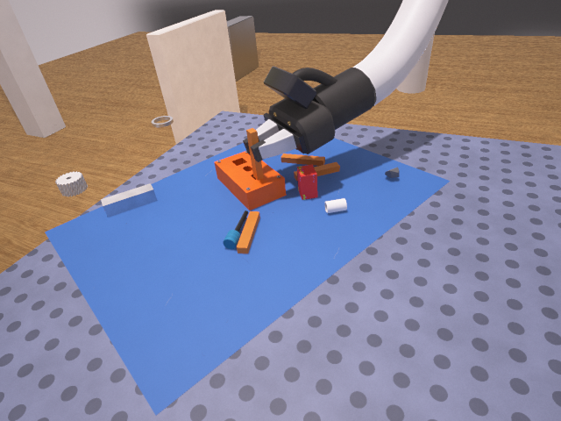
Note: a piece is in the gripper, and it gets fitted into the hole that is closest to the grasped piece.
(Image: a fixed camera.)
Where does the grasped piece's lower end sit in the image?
(258,177)

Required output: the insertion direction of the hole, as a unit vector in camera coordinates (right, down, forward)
[0.08, 0.80, 0.60]

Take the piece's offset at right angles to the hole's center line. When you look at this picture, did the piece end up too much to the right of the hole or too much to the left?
right

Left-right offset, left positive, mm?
-2.5 mm

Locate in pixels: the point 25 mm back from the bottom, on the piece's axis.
(256,159)

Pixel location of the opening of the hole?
(256,176)

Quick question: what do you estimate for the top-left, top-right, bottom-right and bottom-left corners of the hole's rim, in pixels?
(250,175), (257,172), (262,176), (255,179)

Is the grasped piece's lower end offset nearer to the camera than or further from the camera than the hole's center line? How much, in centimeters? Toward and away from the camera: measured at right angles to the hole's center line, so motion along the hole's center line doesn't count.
Hard to tell from this view: probably between 0.80 cm nearer and 0.30 cm further. A closer look or another angle would help.

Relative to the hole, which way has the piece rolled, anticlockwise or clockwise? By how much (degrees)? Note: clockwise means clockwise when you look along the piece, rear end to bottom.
Hard to tell from this view: probably between 14 degrees clockwise and 35 degrees anticlockwise. I'd look again from closer, or from another side.

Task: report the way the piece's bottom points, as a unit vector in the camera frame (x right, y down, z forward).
[0.09, 0.80, 0.59]

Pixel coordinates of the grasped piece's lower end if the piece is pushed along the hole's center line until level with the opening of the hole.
(258,177)

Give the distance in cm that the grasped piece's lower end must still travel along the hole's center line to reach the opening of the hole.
0.03 cm

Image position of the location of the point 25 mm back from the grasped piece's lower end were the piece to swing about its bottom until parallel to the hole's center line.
(256,159)

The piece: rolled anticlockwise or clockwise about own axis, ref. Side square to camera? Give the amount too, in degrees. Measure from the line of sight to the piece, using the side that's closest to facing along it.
Unclear from this view: somewhere between 11 degrees anticlockwise and 60 degrees anticlockwise. I'd look again from closer, or from another side.
